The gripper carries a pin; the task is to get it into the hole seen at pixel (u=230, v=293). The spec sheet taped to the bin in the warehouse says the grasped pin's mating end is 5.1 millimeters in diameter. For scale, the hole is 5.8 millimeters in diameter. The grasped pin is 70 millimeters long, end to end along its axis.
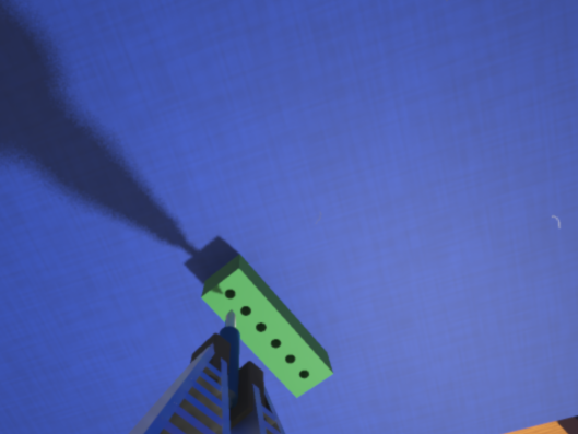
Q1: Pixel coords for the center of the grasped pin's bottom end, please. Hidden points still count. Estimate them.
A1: (231, 309)

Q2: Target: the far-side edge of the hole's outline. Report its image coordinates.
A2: (229, 298)

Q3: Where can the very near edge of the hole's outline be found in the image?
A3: (230, 288)

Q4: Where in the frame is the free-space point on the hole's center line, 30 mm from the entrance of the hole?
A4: (227, 322)

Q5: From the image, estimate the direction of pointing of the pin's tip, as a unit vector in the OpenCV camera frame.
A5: [0.00, -0.34, 0.94]

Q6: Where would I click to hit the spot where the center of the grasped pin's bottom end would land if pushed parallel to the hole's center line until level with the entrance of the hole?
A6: (232, 301)

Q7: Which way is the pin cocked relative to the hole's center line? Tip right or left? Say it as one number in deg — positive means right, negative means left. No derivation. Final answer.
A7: 0

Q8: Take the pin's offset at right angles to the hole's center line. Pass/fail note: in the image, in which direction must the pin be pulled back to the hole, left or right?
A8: Left

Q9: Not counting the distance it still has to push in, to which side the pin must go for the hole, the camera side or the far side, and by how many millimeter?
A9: To the camera side, 4 mm.
